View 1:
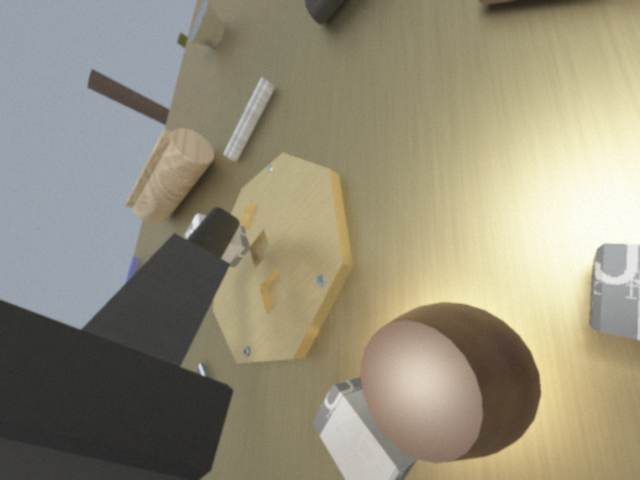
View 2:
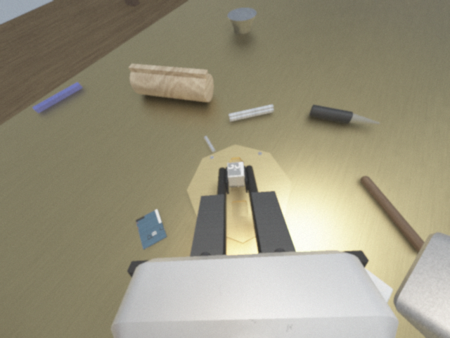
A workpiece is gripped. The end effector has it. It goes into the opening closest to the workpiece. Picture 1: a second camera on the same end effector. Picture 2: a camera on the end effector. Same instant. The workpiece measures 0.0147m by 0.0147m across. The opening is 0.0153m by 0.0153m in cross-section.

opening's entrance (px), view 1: (259, 248)
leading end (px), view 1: (241, 247)
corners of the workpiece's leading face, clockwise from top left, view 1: (245, 229), (250, 248), (236, 265), (232, 246)
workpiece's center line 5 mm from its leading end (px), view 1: (231, 245)
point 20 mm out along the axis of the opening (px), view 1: (223, 240)
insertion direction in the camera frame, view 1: [0.69, 0.22, 0.69]
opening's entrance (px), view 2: (237, 184)
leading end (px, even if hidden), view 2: (236, 180)
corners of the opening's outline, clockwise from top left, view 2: (230, 178), (244, 177), (245, 190), (231, 191)
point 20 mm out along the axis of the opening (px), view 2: (237, 175)
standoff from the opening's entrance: 10.2 mm
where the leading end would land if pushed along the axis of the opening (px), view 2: (236, 184)
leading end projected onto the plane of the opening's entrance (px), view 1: (258, 251)
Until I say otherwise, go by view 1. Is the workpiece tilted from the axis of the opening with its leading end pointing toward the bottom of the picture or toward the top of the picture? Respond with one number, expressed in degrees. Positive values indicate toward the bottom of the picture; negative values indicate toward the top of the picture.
0.0
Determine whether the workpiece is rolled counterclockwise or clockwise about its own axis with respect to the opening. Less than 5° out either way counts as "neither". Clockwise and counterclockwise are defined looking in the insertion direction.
neither
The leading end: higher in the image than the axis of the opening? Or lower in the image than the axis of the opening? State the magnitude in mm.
1.2 mm lower
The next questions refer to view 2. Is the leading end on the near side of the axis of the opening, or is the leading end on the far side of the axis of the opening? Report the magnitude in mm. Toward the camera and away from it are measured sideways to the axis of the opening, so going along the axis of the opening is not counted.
0.6 mm to the near side
